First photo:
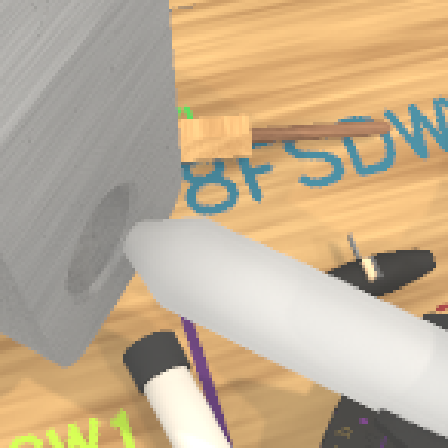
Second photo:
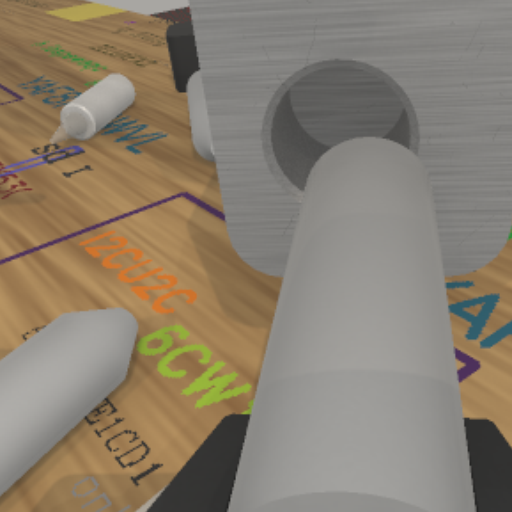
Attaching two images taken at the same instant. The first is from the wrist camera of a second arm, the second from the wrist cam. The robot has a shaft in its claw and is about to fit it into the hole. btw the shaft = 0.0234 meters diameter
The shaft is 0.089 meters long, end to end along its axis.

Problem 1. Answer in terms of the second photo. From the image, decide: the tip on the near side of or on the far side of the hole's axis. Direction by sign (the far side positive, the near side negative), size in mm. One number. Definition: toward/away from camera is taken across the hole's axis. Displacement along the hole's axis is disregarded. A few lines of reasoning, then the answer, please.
The second photo: tip at [369, 168], hole at [339, 142]
The first photo: tip at [132, 237], hole at [104, 243]
Let g be the gap along the axis, d the offset away from the second photo's camera, and s the offset to the right in the second photo
s ≈ 6.5 mm
In the second photo it looks 4.0 mm out along the axis: 0.36 g + 0.93 d - 0.06 s = 4.0
In the first photo it looks 5.5 mm out along the axis: 0.94 g + 0.3 d + 0.16 s = 5.5
Solving: g = 3.7 mm, d = 3.3 mm
Answer: +3.3
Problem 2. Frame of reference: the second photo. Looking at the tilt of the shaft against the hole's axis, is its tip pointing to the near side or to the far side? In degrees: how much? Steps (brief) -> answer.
Tip at [369, 168]
50 mm back along its center line: [361, 316]
If it were straight, that would be at [361, 316]
The difference has a component of 0.0 px to the near side
At about 5.89 px/mm, that's 0.0 / 5.89 = 0.0 mm
Its tail end leans asin(0.0 / 50) = 0° that way
Answer: 0 deg
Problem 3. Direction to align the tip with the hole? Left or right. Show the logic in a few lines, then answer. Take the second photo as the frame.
Tip at [369, 168], hole at [339, 142]
Gap along the axis ≈ 3.7 mm
Pushed straight in, it lands at [369, 161]
Its miss has a component of 32.1 px right
Scale that way ≈ 4.91 px/mm
Offset = 32.1 / 4.91 = 6.5 mm
Answer: left
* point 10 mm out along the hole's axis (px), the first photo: [140, 261]
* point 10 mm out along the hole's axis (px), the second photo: [336, 162]
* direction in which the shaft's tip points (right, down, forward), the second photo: [0.09, -0.60, 0.79]
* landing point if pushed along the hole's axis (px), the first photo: [119, 231]
